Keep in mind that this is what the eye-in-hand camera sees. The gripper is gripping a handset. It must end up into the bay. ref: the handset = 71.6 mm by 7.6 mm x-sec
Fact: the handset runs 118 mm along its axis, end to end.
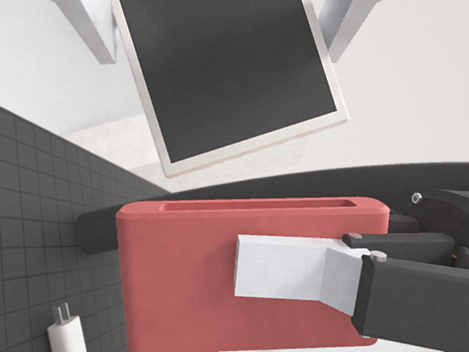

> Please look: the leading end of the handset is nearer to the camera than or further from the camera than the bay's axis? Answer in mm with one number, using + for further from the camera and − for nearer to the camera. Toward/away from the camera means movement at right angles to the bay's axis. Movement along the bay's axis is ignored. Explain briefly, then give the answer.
Tip at (257, 151), bay at (258, 204)
Gap along the axis ≈ 20.1 mm
Pushed straight in, it lands at (257, 202)
Its miss has a component of 2.3 px further from the camera
Scale that way ≈ 0.73 px/mm
Offset = 2.3 / 0.73 = 3.2 mm
=> 3.2

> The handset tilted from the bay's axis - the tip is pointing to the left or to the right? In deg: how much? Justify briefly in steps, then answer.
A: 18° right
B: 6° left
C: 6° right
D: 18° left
Tip at (257, 151)
50 mm back along its center line: (217, 25)
If it were straight, that would be at (258, 7)
The difference has a component of 42.3 px to the left
At about 2.75 px/mm, that's 42.3 / 2.75 = 15.4 mm
Its back end leans asin(15.4 / 50) = 18° that way, so its tip points to the right
=> A

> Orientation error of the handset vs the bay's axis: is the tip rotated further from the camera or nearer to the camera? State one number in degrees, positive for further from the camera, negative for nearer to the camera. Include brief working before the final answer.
If it were straight, the handset would be seen about 83° from end-on
It's seen about 94° from end-on
Its back end leans 94 - 83 = 11° further from the camera, so its tip points nearer to the camera
=> -11

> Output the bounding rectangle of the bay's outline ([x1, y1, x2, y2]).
[157, 199, 359, 210]

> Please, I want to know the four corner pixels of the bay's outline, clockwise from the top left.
(162, 203), (348, 199), (359, 206), (157, 210)

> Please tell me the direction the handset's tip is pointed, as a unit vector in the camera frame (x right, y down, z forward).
[0.30, 0.95, -0.01]

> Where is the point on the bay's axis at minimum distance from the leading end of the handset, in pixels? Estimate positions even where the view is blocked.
(258, 152)
